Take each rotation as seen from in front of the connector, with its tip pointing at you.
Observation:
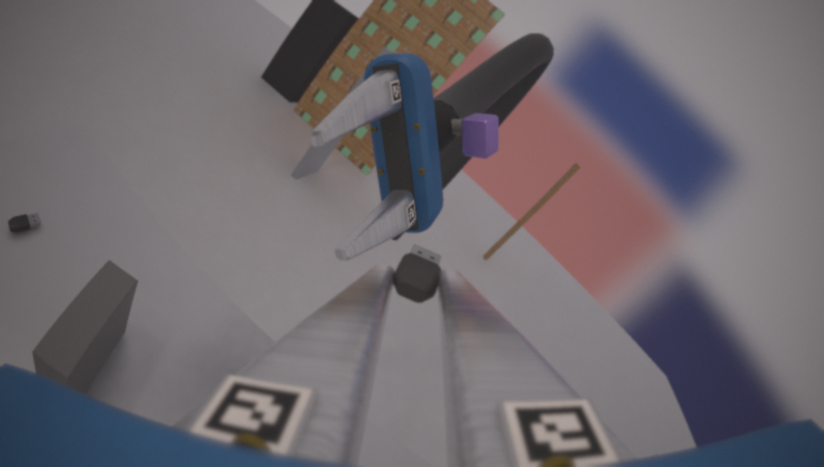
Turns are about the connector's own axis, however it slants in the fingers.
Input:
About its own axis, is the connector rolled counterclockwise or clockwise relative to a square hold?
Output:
counterclockwise
